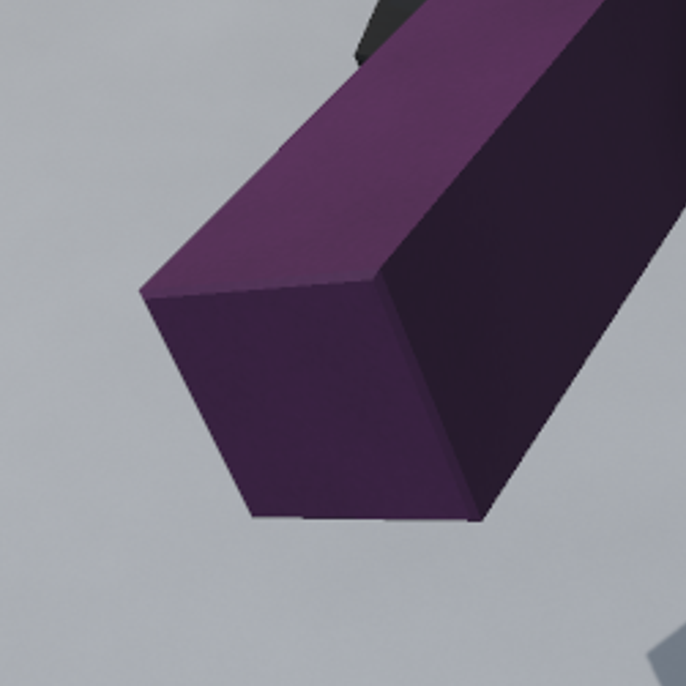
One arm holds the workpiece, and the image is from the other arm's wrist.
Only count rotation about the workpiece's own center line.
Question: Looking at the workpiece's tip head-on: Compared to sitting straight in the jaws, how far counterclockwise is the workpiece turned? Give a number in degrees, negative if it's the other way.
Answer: 24

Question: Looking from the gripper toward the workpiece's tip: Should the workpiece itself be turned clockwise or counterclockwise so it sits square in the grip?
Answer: Counterclockwise

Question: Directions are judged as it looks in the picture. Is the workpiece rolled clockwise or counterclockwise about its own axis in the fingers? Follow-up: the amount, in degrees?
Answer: 24 deg counterclockwise
